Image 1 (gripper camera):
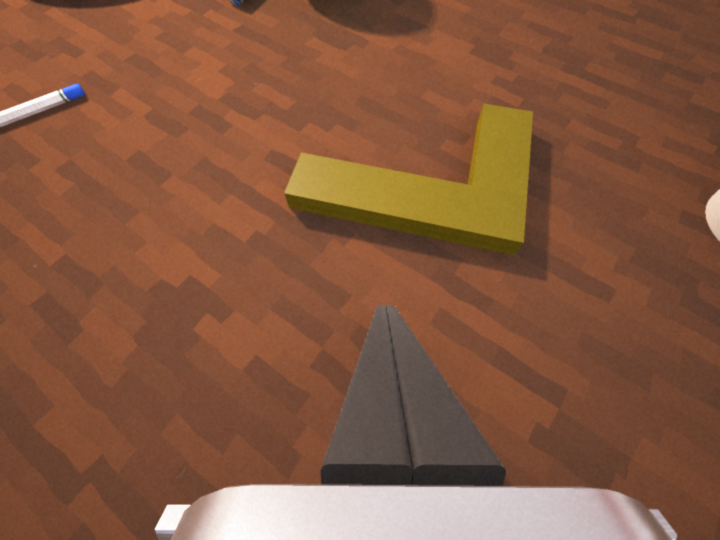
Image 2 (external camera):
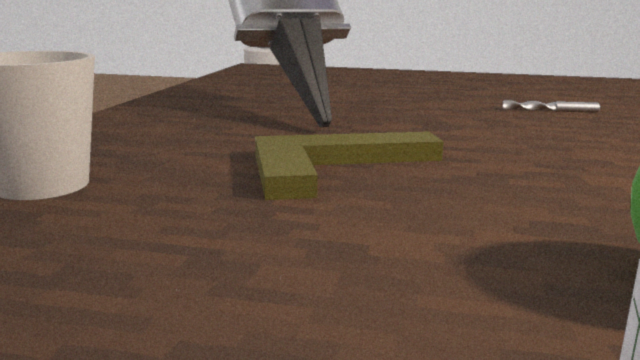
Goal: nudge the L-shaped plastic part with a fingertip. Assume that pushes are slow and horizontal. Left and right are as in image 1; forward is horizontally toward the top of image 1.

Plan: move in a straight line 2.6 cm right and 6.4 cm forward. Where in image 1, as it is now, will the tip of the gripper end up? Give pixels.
(428, 200)

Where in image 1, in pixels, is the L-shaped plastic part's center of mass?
(437, 185)

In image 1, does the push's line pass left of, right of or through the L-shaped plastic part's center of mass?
Through it

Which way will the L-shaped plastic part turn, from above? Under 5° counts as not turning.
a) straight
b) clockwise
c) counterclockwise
a

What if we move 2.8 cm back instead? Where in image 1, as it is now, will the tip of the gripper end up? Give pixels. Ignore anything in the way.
(387, 373)

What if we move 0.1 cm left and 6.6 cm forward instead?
(379, 198)

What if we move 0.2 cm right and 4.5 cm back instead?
(393, 417)
